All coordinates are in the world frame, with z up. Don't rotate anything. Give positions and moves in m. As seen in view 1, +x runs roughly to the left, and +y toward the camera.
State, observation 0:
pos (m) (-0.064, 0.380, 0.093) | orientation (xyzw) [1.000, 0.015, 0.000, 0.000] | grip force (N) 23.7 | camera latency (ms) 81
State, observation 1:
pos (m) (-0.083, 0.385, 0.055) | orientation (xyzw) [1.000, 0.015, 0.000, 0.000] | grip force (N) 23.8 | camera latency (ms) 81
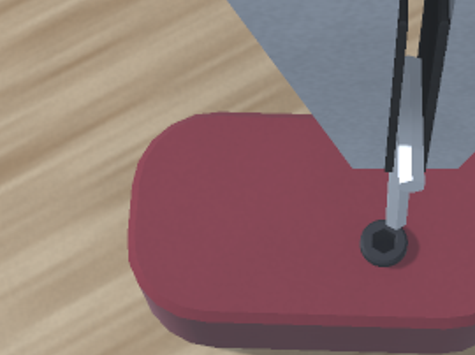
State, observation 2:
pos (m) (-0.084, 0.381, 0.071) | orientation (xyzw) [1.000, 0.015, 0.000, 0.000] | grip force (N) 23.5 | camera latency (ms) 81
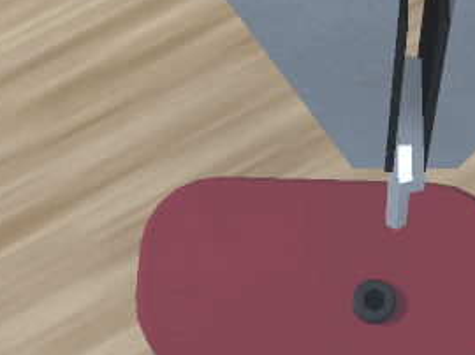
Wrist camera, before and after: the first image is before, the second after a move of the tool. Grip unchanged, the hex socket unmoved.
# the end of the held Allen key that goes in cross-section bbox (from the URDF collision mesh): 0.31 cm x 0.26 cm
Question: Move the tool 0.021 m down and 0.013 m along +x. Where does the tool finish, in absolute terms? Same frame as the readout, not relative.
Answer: (-0.071, 0.381, 0.050)

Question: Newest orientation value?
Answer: [1.000, 0.015, 0.000, 0.000]
